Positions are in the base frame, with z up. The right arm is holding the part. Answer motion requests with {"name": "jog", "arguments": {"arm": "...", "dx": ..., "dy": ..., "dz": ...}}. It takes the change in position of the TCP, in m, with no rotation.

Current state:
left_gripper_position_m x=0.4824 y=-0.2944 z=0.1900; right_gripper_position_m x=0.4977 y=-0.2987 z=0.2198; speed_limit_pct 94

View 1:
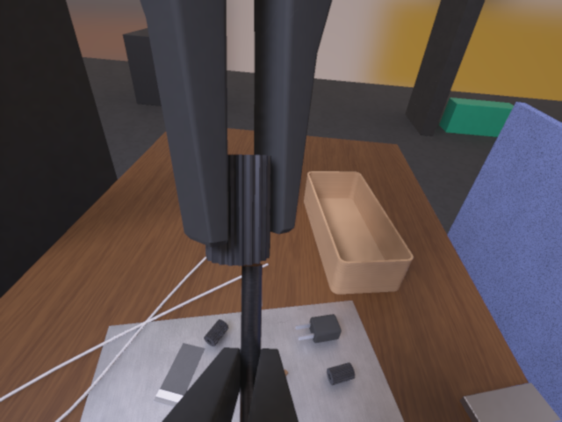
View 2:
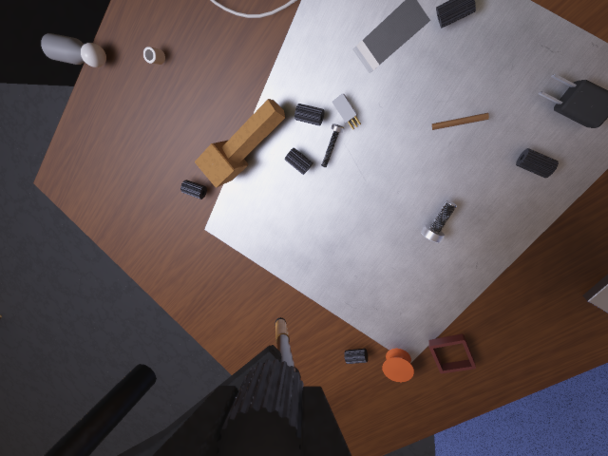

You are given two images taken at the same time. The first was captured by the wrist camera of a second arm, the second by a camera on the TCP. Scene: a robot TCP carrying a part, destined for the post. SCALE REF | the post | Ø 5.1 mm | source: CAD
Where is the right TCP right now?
x=0.4977 y=-0.2987 z=0.2198
